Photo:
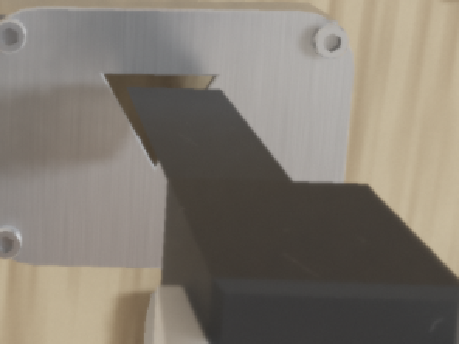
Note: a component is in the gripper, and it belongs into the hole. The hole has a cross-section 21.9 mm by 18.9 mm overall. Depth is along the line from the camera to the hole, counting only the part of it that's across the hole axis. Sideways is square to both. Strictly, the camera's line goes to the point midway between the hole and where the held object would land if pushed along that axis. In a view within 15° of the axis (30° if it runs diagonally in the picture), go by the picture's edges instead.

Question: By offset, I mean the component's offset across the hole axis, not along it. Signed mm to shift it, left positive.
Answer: 2 mm
